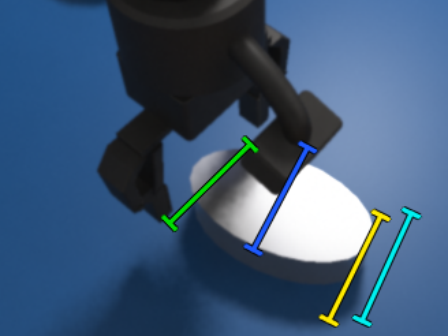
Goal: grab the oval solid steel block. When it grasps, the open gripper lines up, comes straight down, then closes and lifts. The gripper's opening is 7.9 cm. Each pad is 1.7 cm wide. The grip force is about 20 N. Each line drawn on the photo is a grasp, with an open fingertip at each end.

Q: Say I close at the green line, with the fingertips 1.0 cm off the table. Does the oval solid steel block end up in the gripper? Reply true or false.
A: false
